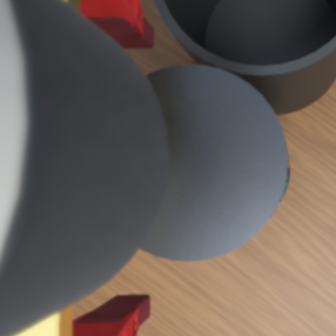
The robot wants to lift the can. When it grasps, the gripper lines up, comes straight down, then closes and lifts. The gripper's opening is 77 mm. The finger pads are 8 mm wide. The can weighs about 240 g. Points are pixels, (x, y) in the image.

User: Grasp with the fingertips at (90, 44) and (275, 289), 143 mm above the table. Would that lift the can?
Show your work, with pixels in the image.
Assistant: Way in: clear.
Between the pads: nothing. They close 9 mm short of it.
Answer: No.
